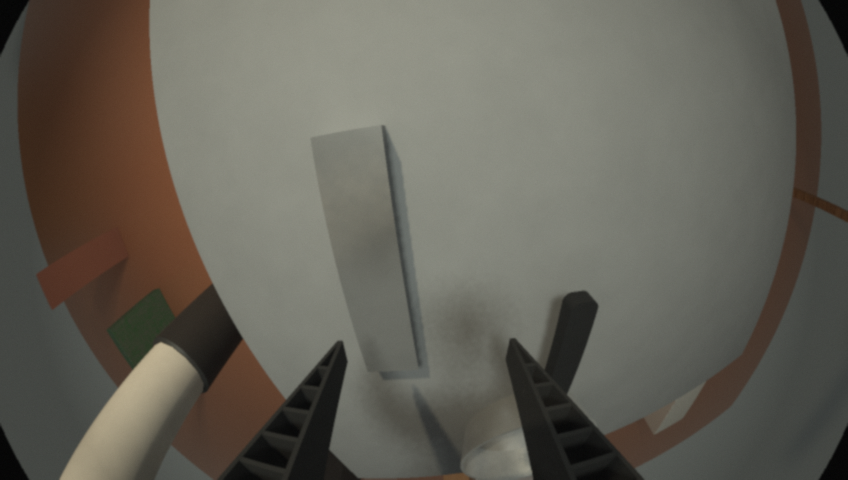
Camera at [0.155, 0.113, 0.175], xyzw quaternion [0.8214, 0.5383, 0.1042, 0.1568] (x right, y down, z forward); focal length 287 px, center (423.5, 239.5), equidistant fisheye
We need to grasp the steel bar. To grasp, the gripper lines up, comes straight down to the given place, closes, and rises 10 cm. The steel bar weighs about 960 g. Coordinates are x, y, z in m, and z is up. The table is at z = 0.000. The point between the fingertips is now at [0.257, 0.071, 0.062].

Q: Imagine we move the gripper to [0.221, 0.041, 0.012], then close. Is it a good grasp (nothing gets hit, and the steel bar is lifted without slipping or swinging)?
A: Yes
